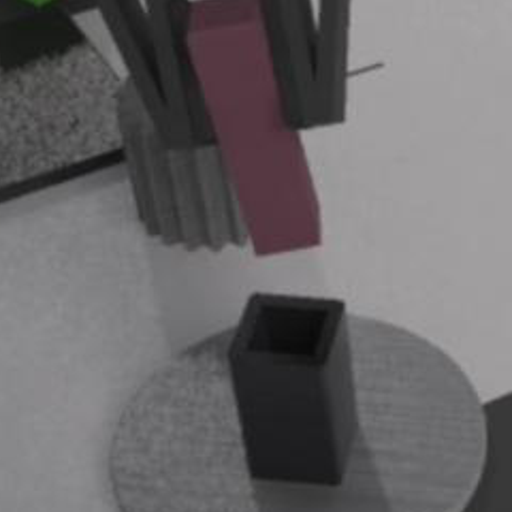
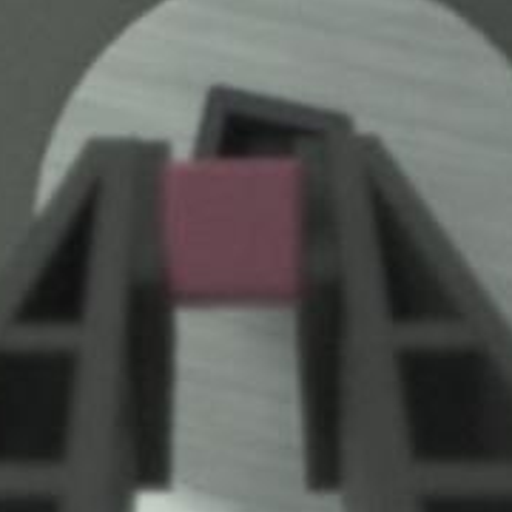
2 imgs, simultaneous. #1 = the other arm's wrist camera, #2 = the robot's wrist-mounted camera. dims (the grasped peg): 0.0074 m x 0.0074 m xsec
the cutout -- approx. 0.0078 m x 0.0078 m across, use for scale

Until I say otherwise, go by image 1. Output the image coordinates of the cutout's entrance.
(287, 328)
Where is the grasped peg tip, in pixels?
(289, 233)
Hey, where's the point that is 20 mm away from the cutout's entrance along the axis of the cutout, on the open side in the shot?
(266, 188)
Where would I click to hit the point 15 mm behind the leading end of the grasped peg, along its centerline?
(256, 124)
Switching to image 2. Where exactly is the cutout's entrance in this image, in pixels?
(264, 172)
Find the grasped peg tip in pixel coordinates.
(234, 254)
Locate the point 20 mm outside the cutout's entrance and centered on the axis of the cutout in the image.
(229, 134)
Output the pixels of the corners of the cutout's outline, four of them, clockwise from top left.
(226, 109), (327, 133), (303, 236), (201, 211)
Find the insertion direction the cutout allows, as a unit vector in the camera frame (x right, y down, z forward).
[0.18, 0.28, 0.94]
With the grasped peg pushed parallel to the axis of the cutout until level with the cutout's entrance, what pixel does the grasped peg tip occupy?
(249, 263)
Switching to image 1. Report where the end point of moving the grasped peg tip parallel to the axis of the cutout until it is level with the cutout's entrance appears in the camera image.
(296, 289)
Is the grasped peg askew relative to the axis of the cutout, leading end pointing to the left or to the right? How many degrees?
7.1° right
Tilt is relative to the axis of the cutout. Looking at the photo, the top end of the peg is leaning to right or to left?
left
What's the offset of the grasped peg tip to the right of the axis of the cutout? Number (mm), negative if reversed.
1.7
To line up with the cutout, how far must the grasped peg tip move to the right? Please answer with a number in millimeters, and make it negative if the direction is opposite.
-1.7
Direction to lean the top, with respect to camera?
Toward the camera.
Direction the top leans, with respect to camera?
Away from the camera.
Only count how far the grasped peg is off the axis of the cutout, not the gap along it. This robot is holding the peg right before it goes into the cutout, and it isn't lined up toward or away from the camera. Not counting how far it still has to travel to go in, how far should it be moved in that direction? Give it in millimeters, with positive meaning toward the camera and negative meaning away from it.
+6.5 mm
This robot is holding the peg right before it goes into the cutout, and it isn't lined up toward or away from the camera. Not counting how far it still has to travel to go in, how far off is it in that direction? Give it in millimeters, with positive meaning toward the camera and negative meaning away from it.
-6.5 mm
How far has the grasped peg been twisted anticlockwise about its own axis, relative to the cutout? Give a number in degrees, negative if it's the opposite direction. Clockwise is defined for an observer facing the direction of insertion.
14.6
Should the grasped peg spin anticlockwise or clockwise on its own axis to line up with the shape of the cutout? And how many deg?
14.6° clockwise
